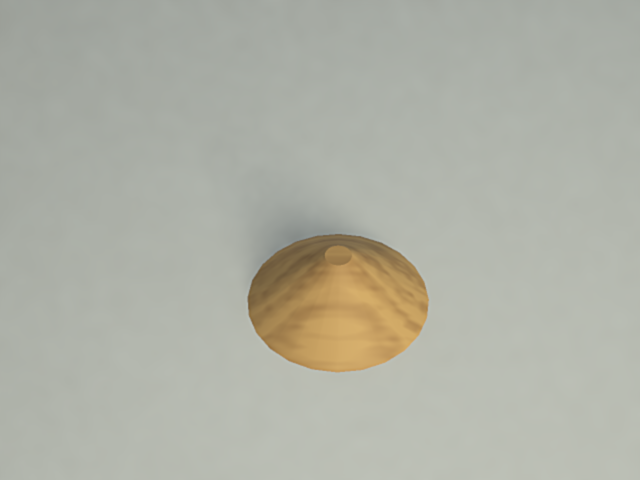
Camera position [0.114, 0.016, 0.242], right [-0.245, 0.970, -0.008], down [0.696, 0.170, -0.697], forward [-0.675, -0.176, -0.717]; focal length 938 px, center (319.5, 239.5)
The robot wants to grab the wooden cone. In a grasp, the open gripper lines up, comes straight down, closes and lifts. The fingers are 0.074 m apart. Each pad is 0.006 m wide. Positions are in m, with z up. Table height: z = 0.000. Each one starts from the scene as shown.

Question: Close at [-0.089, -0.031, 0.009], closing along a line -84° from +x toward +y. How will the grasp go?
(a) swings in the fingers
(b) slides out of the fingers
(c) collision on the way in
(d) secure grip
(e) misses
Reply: b

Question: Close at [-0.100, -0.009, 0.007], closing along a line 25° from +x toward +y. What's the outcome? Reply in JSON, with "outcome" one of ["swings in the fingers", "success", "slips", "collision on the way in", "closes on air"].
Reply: {"outcome": "closes on air"}
